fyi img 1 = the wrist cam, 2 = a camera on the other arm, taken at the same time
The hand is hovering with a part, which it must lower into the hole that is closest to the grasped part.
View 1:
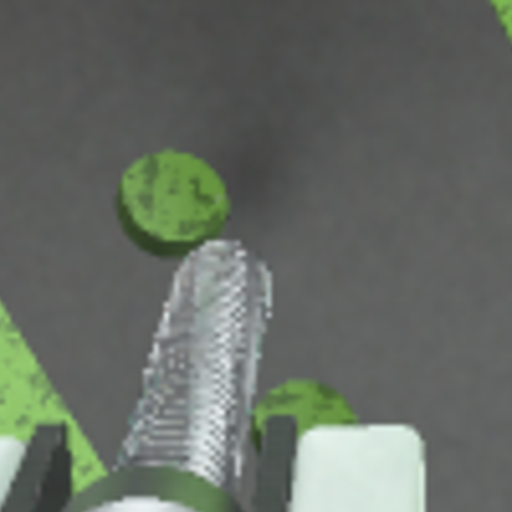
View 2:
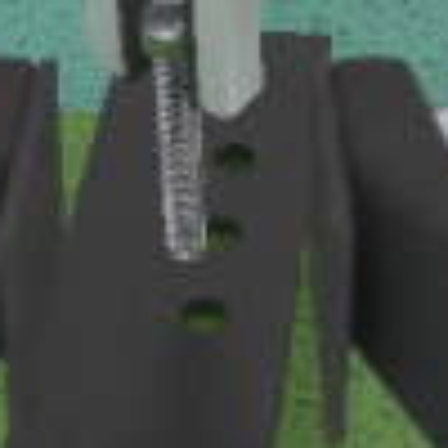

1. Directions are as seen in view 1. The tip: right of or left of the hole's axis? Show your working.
Tip at (224, 284), hole at (171, 205)
Gap along the axis ≈ 10.1 mm
Pushed straight in, it lands at (236, 236)
Its miss has a component of 70.6 px right
Scale that way ≈ 15.39 px/mm
Offset = 70.6 / 15.39 = 4.6 mm
Answer: Right
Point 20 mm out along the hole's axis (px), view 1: (136, 303)
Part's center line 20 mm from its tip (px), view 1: (194, 403)
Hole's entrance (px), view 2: (203, 314)
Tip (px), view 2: (186, 248)
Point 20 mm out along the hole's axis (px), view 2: (198, 218)
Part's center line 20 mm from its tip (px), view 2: (180, 147)
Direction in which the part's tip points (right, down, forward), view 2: [0.03, 0.74, 0.67]
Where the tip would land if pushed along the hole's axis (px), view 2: (190, 295)

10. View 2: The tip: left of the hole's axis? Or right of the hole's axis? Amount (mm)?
1.9 mm left

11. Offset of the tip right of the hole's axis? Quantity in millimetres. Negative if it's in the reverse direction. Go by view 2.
-1.9
